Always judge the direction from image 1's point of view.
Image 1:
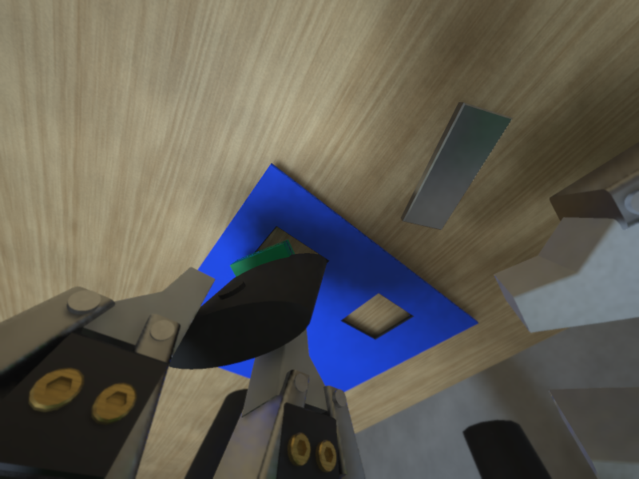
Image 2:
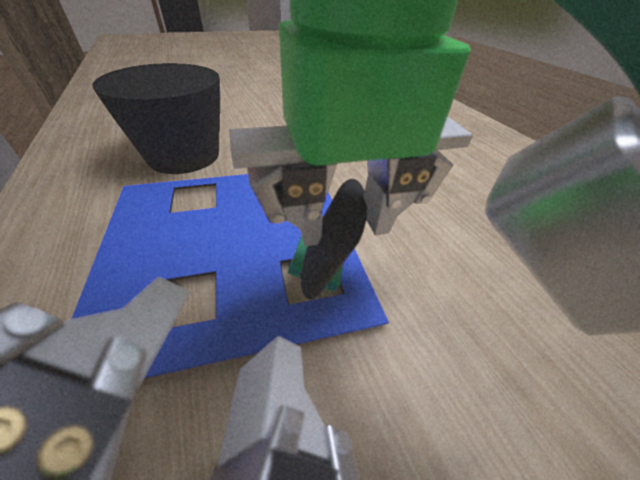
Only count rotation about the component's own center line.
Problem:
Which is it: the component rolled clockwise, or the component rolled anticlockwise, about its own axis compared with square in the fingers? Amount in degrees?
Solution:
27° clockwise
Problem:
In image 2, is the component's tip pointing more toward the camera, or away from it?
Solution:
away
